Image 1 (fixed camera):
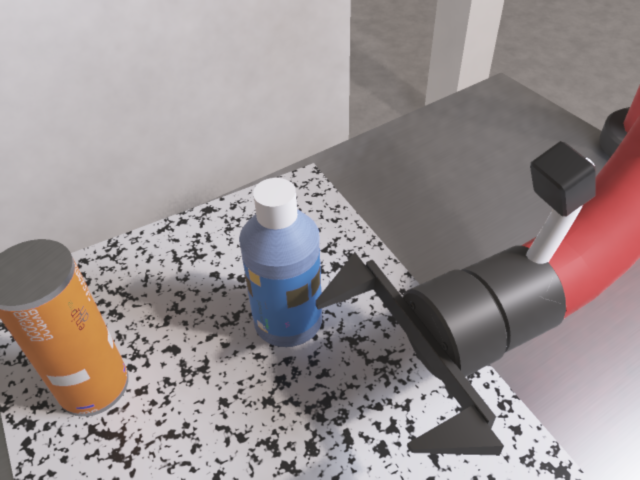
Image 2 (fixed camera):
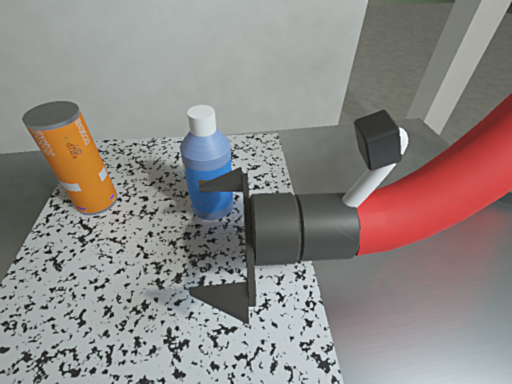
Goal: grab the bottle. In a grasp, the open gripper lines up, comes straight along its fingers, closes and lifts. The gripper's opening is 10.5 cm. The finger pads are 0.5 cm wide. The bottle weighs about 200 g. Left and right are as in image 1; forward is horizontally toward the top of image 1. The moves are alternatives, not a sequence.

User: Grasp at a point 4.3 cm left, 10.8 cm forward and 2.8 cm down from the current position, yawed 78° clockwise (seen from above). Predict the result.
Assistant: It's held firmly, and lifts cleanly.

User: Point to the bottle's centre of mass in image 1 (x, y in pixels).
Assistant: (283, 272)

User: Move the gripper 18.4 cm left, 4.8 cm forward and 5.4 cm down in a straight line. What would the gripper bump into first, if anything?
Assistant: The bottle
